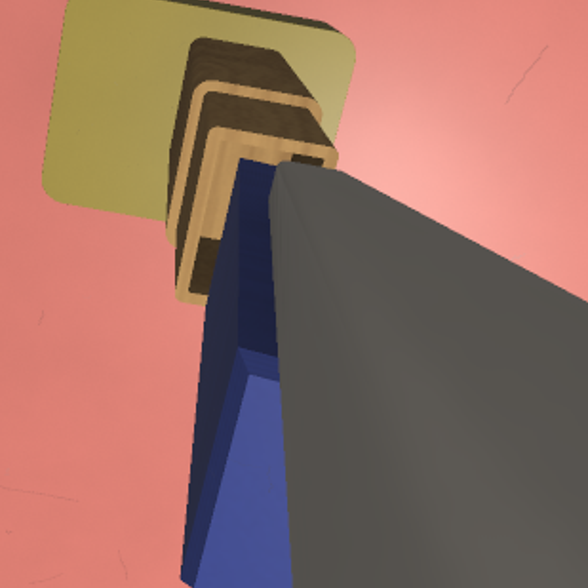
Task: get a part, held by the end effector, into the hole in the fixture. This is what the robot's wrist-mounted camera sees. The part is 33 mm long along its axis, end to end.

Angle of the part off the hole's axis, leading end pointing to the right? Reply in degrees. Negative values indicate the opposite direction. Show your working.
Leading end at [265, 241]
30 mm back along its center line: [282, 470]
If it were straight, that would be at [327, 472]
The difference has a component of 42.6 px to the left
At about 13.29 px/mm, that's 42.6 / 13.29 = 3.2 mm
Its tail end leans asin(3.2 / 30) = 6° that way, so its leading end points to the right
=> 6

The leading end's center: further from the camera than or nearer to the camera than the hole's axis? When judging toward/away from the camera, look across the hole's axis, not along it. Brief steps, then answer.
Leading end at [265, 241], hole at [254, 227]
Gap along the axis ≈ 13.9 mm
Pushed straight in, it lands at [251, 189]
Its miss has a component of 37.9 px nearer to the camera
Scale that way ≈ 5.86 px/mm
Offset = 37.9 / 5.86 = 6.5 mm
=> nearer

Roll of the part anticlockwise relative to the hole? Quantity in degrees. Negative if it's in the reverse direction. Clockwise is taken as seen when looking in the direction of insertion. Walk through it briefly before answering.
Across its leading end, its midline runs from [229, 232] to [302, 249]
Matched to the hole, that would run from [229, 232] to [302, 249]
So it's rolled about 0°
=> 0
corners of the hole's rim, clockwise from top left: [220, 139], [324, 158], [285, 309], [187, 292]
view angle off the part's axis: 33°
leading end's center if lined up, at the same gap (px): [267, 285]
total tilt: 6°
